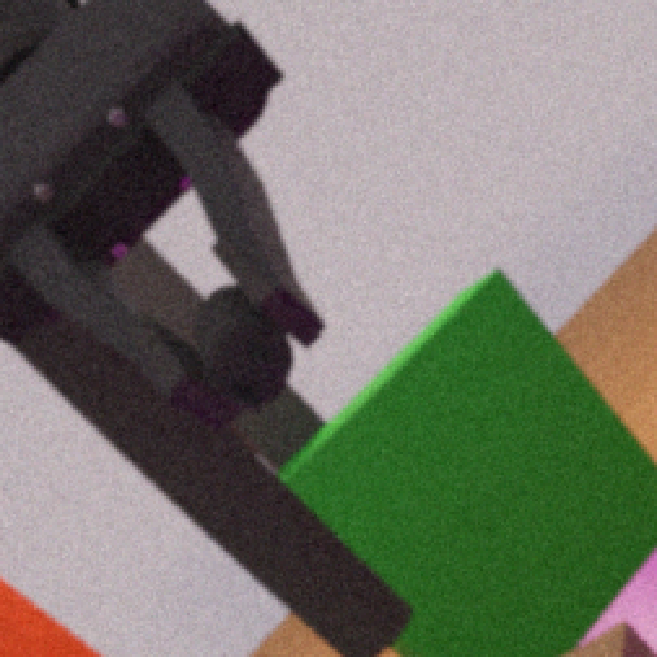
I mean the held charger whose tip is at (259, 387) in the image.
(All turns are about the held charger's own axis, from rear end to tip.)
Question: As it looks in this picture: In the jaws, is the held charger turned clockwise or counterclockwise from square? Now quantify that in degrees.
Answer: 19° counterclockwise
